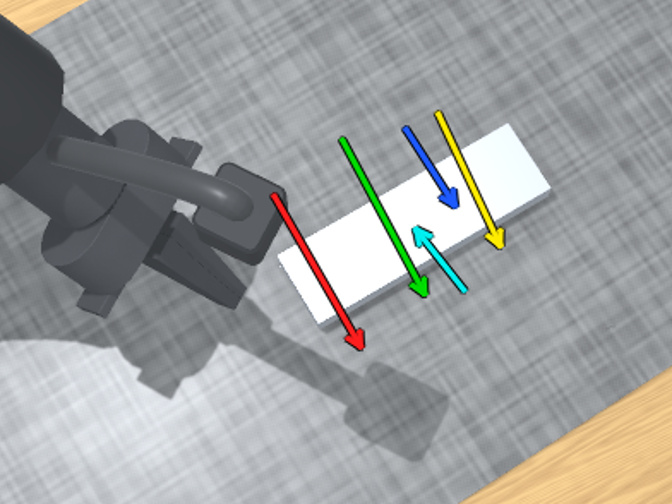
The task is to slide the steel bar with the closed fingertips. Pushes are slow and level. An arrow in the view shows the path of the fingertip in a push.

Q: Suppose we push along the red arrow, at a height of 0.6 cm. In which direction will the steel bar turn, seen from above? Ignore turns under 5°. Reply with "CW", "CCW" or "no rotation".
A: CCW
